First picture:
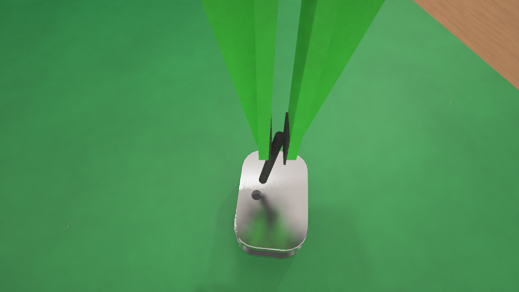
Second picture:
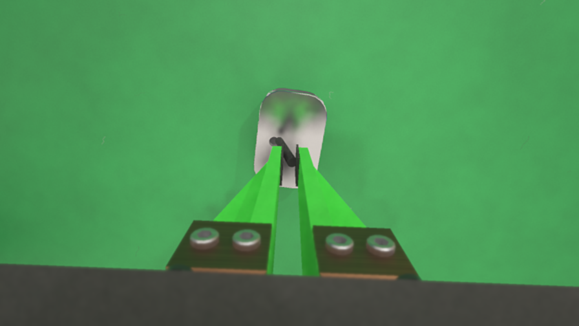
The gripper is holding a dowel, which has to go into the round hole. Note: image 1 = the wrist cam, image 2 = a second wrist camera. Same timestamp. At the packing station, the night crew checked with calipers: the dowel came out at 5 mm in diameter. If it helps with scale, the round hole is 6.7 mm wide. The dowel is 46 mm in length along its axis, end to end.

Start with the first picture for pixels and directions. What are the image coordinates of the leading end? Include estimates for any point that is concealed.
(262, 180)

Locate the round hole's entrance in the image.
(256, 195)

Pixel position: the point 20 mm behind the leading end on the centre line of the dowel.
(269, 163)

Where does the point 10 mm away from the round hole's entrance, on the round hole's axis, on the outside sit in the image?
(256, 188)

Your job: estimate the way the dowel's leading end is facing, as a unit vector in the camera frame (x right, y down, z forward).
[-0.17, 0.55, 0.82]

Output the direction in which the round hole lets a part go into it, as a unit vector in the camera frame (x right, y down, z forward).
[0.00, 0.54, 0.84]

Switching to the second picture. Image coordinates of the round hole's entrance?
(274, 141)

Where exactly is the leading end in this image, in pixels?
(279, 140)

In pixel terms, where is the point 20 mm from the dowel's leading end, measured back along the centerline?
(284, 148)

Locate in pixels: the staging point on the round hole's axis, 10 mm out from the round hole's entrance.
(273, 145)

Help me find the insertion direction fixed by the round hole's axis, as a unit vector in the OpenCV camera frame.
[0.00, -0.31, 0.95]

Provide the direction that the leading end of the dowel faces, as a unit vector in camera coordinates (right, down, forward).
[-0.17, -0.29, 0.94]

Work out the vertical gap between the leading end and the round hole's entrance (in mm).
12.7

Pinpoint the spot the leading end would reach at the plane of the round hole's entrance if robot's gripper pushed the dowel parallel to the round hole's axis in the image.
(279, 136)

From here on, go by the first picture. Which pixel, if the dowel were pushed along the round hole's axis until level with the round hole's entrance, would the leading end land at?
(262, 188)

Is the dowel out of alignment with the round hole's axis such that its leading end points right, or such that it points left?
Left

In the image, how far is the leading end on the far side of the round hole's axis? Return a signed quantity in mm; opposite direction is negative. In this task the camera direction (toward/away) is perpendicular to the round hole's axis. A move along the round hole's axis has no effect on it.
4.1

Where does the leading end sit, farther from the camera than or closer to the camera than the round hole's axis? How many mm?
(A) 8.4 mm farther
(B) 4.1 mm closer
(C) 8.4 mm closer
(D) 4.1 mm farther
D
